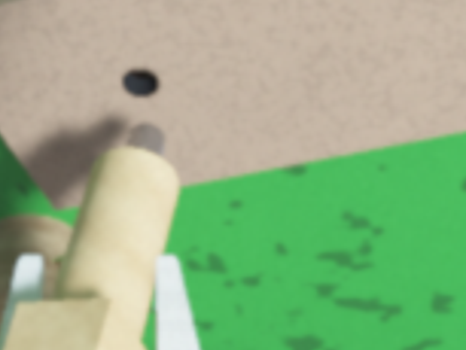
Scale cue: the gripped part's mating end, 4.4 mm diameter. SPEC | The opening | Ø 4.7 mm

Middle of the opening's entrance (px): (140, 83)
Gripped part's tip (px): (148, 136)
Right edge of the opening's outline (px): (160, 85)
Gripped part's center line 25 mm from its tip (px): (97, 309)
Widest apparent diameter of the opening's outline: 39 px
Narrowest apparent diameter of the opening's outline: 29 px
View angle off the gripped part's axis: 46 deg
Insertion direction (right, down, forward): [0.09, -0.84, 0.54]
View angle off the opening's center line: 43 deg
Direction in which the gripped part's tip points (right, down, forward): [0.22, -0.81, 0.55]
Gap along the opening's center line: 7.2 mm
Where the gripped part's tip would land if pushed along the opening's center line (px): (152, 93)
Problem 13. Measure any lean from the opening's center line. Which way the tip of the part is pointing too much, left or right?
It points too much to the right.
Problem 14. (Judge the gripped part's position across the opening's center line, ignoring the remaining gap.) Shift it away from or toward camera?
Toward
